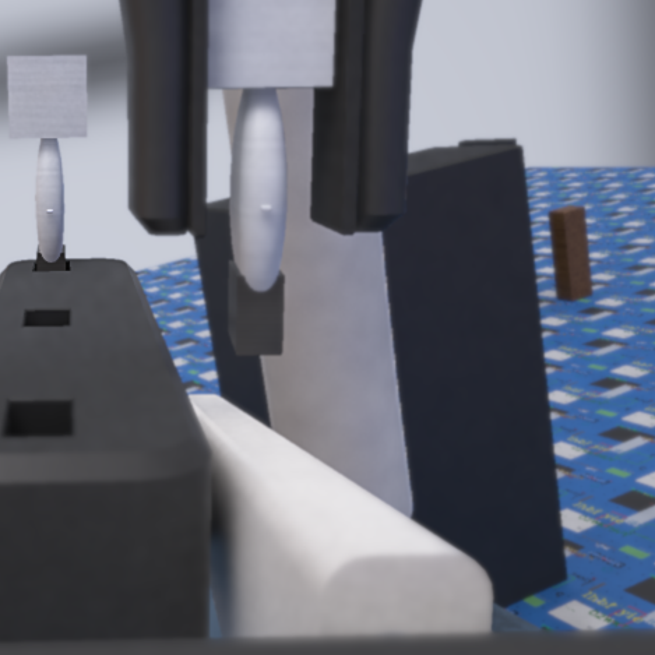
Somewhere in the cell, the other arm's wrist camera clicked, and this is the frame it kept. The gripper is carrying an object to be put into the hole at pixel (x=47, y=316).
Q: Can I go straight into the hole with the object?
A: Not yet. Turn the object 4° counterclockwise, as seen from its back end. Shift the object 24.9 mm left and 20.8 mm away from the camera. Then push it straight in.
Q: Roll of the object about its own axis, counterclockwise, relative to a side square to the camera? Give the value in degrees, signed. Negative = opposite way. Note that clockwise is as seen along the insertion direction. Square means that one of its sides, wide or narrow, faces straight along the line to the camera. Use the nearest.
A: 6
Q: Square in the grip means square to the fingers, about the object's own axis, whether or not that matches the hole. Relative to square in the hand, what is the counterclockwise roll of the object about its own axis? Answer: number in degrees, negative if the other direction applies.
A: -5
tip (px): [254, 344]
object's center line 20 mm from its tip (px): [257, 162]
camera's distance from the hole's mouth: 13.3 cm
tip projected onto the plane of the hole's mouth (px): [253, 356]
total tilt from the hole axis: 0°
